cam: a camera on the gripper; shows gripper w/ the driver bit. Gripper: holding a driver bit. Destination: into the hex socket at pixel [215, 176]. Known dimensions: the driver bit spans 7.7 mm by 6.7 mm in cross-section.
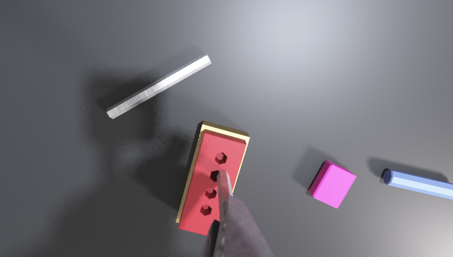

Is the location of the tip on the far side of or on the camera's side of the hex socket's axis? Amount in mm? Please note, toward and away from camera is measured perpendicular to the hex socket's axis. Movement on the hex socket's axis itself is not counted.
0 mm
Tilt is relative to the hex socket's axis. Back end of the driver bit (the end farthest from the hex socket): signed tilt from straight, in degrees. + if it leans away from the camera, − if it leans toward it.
-2°
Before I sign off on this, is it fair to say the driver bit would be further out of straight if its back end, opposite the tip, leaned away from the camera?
No
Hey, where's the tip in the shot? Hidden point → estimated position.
(223, 175)
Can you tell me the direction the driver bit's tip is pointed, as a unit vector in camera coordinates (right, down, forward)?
[-0.05, -0.16, 0.99]
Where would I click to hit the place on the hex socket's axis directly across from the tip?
(215, 176)
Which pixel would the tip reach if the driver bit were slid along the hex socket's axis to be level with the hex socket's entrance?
(223, 175)
